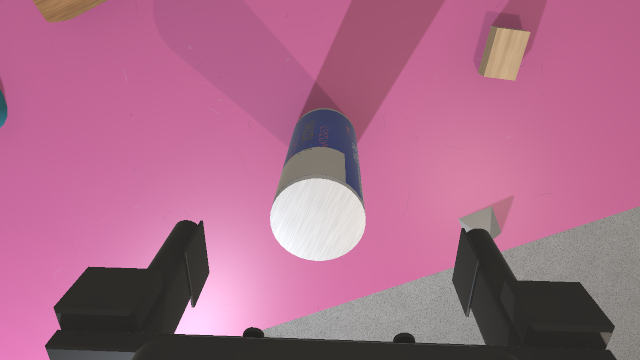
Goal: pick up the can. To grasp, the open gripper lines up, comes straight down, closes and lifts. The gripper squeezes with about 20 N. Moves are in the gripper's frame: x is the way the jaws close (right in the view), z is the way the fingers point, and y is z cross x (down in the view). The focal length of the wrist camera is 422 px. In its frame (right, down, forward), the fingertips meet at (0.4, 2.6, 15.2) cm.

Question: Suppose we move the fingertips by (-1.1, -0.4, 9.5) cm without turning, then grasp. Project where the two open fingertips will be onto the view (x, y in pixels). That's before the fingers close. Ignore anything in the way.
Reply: (233, 144) and (393, 148)

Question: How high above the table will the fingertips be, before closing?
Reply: 11.3 cm

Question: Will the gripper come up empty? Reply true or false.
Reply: true

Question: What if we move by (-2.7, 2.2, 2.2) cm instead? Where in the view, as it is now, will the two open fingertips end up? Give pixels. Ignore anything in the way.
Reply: (163, 258) and (371, 265)

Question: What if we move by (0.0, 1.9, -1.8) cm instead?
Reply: (197, 322) and (461, 331)

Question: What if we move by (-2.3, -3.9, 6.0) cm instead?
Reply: (183, 98) and (382, 102)

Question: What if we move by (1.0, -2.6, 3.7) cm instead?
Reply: (248, 145) and (466, 150)
